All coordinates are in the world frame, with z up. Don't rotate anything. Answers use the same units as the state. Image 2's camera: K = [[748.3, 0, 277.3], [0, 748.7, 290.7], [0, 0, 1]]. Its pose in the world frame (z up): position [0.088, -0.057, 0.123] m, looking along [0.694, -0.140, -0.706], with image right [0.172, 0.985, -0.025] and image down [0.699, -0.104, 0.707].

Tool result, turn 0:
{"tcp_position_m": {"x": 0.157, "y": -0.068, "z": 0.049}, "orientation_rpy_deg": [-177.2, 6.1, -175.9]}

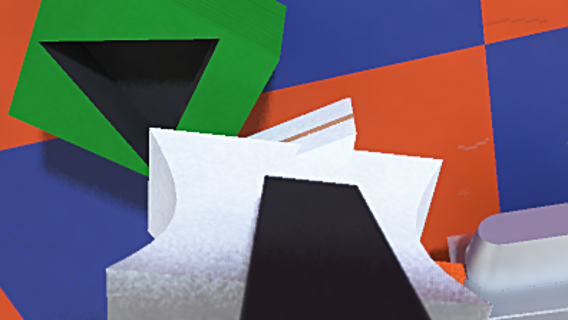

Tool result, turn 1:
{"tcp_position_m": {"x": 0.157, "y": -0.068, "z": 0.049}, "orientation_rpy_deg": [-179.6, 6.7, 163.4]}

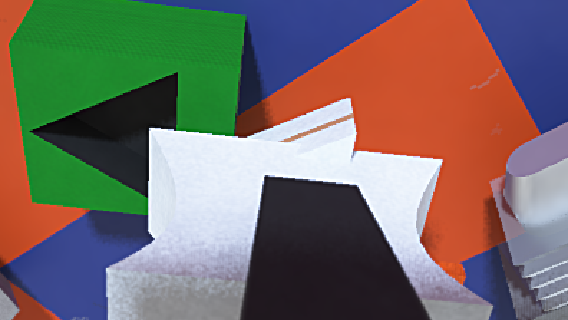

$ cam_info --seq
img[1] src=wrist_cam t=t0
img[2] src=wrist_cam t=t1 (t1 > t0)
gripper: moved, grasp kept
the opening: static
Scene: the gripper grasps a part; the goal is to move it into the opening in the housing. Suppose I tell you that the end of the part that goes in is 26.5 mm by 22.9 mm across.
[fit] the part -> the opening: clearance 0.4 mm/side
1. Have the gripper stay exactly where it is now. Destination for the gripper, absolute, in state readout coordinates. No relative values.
{"x": 0.157, "y": -0.068, "z": 0.049}
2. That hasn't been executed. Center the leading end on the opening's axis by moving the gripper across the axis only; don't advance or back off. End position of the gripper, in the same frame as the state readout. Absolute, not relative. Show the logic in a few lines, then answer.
Now at {"x": 0.157, "y": -0.068, "z": 0.049}
Move by {"x": -0.007, "y": -0.026, "z": 0.000}
x: 0.157 - 0.007 = 0.150
y: -0.068 - 0.026 = -0.094
z: 0.049 + 0.000 = 0.049
So: {"x": 0.150, "y": -0.094, "z": 0.049}
